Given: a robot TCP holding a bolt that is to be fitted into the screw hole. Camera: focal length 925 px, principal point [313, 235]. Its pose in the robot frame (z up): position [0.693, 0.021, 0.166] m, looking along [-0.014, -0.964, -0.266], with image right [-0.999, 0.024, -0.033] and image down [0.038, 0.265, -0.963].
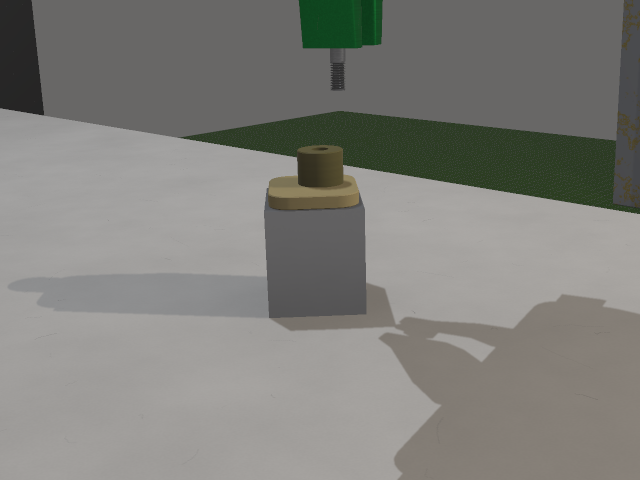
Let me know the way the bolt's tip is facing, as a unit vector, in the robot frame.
[0.02, 0.03, -1.00]
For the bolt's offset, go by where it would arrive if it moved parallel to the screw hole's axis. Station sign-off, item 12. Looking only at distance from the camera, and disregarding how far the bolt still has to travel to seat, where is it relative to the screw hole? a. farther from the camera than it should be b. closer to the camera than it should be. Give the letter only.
b
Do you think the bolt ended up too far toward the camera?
Yes
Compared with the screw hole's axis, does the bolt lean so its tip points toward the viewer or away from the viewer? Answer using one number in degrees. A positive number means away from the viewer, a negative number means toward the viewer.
-1.9
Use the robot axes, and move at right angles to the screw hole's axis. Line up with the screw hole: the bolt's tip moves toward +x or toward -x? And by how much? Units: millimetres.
+x, 7.5 mm
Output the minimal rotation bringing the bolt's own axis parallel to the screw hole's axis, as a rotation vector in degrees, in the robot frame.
[-2, 1, 0]
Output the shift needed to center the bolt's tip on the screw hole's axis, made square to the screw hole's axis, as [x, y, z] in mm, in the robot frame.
[7.5, -10.6, 0.0]
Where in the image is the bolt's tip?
[337, 90]
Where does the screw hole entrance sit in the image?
[319, 149]
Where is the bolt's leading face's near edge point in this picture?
[338, 90]
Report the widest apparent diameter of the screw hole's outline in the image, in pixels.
17 px
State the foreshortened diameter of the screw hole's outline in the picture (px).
3 px
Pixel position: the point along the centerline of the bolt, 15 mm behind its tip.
[337, 50]
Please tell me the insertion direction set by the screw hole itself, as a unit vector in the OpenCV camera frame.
[0.03, 0.96, 0.27]
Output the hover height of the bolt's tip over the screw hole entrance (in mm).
24.7 mm
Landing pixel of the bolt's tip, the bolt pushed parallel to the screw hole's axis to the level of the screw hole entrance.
[339, 153]
